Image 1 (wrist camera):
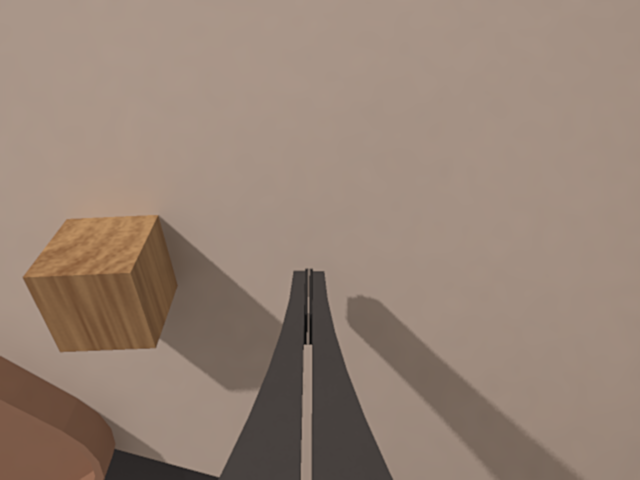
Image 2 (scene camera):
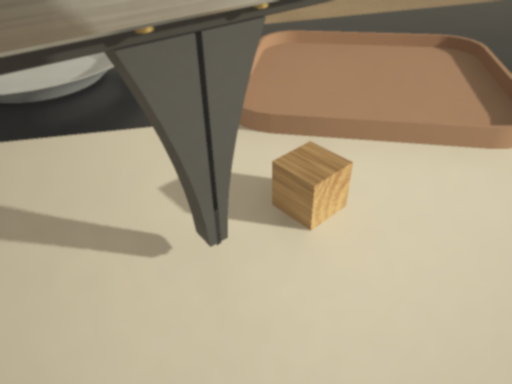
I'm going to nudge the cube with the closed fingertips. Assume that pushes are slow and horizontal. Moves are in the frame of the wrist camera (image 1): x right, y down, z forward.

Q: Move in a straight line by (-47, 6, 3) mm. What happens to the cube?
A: It slides, and turns clockwise by about 20° (seen from above).
